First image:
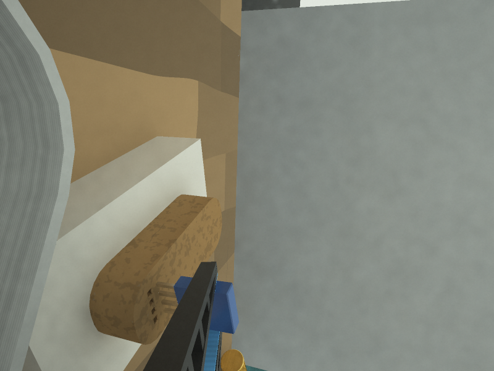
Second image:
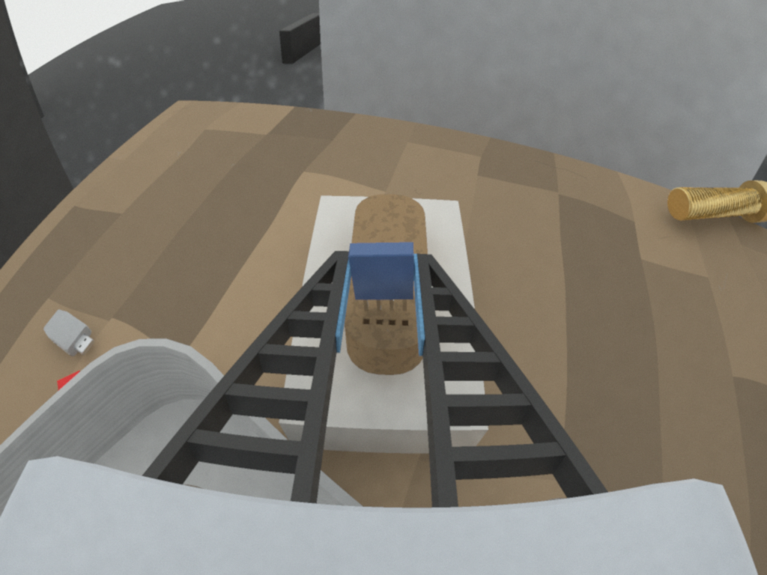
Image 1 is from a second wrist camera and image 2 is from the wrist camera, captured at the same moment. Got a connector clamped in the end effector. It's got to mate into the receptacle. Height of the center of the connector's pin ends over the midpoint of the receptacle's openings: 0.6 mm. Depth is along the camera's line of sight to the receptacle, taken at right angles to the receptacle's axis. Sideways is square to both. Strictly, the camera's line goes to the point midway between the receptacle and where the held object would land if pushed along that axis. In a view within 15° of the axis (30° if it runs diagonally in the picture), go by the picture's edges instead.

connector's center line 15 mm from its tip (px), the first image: (205, 304)
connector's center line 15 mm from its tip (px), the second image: (383, 273)
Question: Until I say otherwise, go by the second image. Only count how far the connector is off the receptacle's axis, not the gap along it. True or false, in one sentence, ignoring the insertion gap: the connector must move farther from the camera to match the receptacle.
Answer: False, it must not move farther from the camera.
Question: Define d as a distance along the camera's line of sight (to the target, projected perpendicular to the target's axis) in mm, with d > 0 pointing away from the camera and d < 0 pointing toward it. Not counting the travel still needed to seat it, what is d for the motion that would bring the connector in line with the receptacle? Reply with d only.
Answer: -3.7
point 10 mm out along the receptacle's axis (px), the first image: (183, 313)
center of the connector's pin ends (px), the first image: (161, 297)
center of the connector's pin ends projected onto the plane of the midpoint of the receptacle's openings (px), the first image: (159, 296)
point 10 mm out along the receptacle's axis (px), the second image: (387, 299)
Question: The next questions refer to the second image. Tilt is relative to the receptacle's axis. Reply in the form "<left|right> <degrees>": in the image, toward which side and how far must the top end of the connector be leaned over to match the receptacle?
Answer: right 4
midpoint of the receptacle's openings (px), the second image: (385, 321)
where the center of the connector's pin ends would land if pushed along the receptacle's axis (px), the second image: (385, 310)
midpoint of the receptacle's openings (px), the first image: (152, 306)
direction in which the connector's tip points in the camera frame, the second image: [0.05, 0.63, 0.77]
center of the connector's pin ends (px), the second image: (385, 309)
